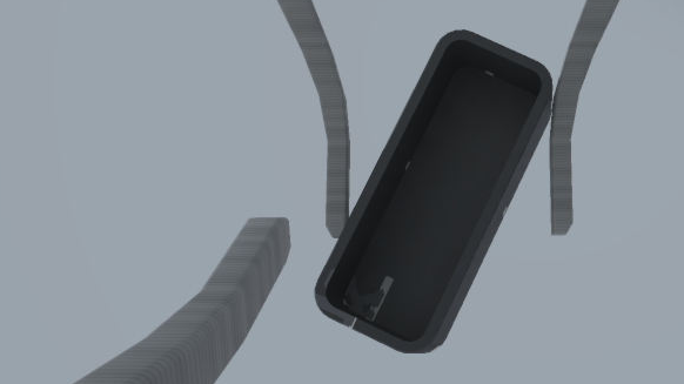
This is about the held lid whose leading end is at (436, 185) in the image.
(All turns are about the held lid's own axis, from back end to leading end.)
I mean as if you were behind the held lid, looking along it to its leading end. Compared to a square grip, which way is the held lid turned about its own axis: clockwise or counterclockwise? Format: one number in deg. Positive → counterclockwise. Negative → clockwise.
26
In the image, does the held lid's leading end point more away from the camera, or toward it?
toward
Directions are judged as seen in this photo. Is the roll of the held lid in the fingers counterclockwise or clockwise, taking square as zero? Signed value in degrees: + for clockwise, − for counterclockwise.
26
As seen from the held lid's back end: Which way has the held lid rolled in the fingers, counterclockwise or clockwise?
counterclockwise
